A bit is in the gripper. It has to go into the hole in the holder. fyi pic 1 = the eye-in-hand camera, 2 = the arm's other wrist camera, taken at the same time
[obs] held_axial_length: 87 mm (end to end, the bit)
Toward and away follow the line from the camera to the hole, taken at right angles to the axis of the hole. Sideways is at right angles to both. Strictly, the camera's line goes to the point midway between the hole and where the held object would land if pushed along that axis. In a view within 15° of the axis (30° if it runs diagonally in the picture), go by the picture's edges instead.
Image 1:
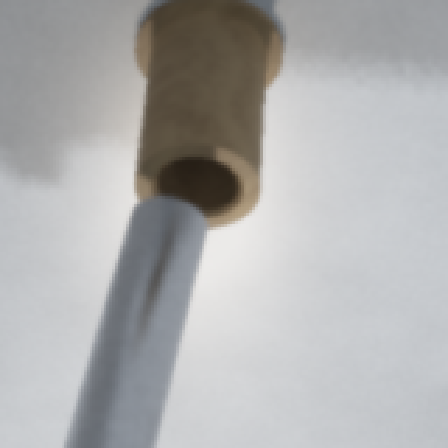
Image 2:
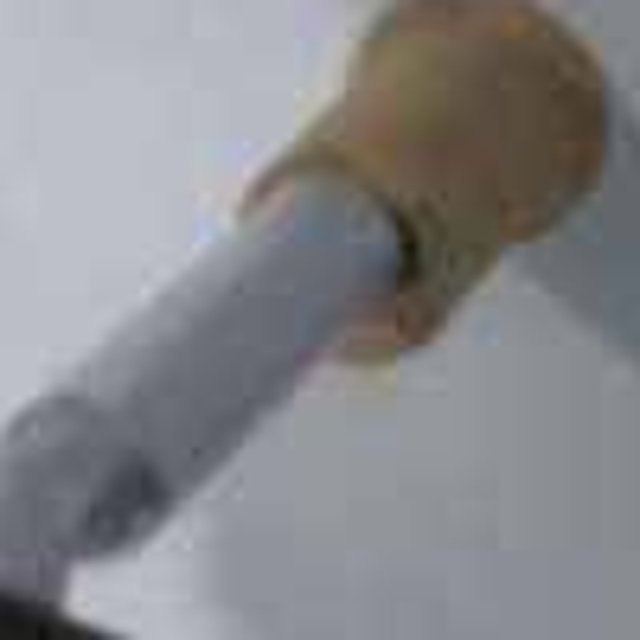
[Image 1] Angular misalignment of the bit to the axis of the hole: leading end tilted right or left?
right
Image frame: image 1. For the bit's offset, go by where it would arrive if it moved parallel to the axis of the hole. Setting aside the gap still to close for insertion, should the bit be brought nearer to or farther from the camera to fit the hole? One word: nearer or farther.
nearer
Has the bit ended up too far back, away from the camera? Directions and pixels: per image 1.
Yes
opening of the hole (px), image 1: (197, 188)
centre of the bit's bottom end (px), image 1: (170, 217)
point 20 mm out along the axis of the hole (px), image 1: (186, 328)
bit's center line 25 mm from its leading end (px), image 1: (122, 400)
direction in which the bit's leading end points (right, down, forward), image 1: [0.15, -0.84, 0.52]
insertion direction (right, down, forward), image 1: [0.02, -0.85, 0.53]
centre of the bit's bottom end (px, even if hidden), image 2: (331, 245)
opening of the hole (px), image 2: (344, 259)
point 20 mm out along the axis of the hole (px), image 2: (210, 406)
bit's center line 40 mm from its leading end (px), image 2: (64, 496)
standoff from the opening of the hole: 0.38 cm
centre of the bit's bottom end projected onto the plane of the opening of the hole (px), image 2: (355, 219)
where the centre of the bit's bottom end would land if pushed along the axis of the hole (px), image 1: (173, 192)
